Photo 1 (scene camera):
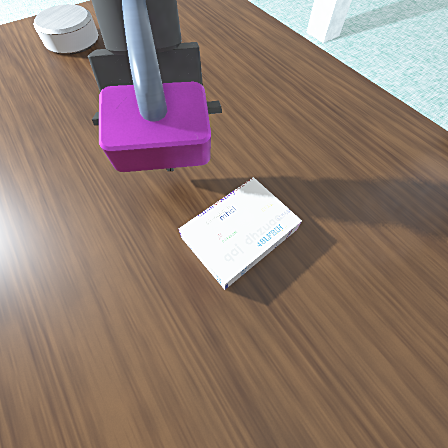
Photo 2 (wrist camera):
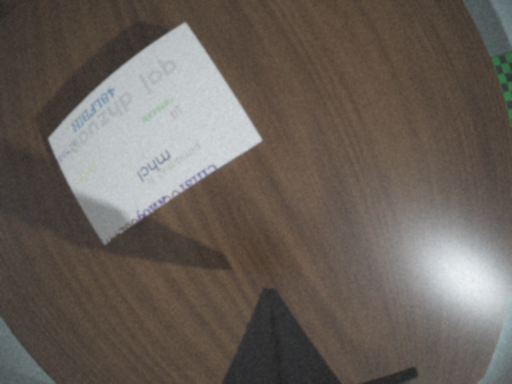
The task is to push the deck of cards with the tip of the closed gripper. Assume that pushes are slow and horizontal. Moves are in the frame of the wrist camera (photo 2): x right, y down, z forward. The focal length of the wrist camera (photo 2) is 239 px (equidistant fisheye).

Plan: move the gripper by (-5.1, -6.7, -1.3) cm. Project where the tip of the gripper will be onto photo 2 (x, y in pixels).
(159, 161)

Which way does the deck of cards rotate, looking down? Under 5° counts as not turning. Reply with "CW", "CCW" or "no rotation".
no rotation

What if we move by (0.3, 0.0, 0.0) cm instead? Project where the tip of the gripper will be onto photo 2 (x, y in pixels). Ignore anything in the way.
(274, 291)
